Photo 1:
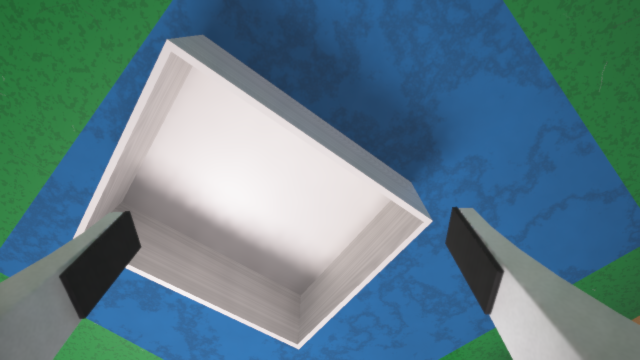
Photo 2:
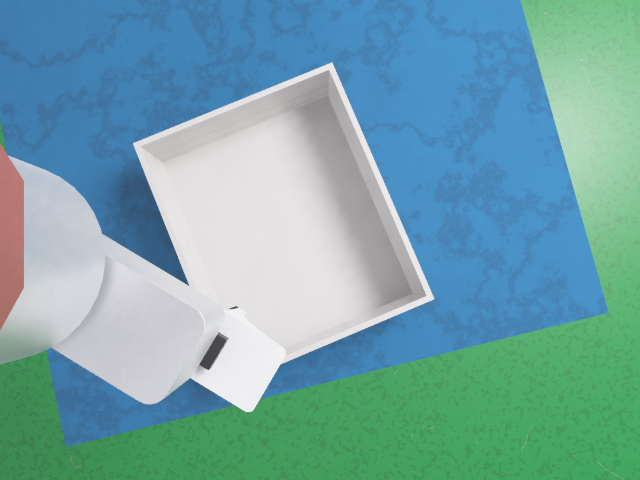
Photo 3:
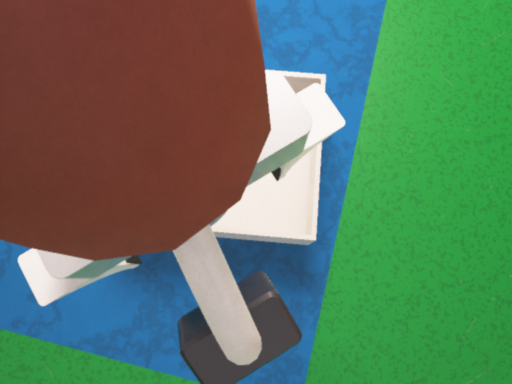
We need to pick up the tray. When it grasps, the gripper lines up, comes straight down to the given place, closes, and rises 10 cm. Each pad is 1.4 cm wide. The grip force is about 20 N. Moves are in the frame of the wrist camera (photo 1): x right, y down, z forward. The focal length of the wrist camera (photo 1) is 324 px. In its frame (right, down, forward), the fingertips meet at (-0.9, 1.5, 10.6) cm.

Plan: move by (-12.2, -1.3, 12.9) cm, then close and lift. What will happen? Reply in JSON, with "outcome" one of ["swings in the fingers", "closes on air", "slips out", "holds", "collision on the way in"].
{"outcome": "holds"}

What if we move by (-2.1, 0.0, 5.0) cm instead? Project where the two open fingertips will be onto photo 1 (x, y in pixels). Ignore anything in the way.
(152, 212) and (363, 209)

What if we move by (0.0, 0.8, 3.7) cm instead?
(184, 234) and (414, 231)

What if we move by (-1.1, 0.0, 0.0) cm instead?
(104, 229) and (415, 225)

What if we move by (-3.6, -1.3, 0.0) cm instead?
(26, 188) and (337, 184)

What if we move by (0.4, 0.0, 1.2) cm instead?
(166, 223) and (445, 220)

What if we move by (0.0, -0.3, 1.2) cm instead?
(154, 214) and (433, 211)

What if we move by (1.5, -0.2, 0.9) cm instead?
(193, 219) and (481, 215)
